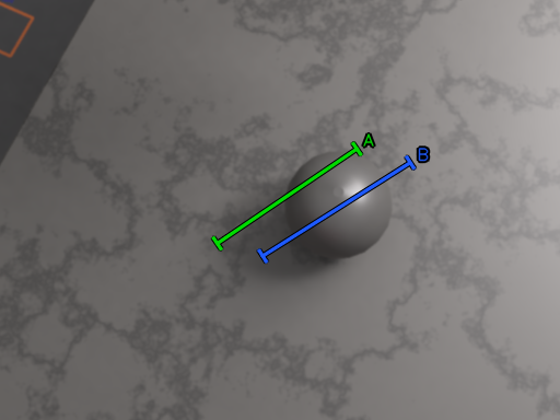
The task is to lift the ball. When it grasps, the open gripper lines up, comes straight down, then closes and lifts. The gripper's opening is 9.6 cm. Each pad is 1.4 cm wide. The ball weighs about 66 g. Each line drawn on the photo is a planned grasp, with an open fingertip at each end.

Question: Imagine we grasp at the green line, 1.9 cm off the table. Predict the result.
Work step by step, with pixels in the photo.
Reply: Open fingertips: (217, 243) and (356, 148)
Way in: clear.
The fingers overlap it by 3.5 cm from their tips.
They only catch its edge, so the first finger pushes it aside.
Answer: A finger catches its edge, and pushes it aside.
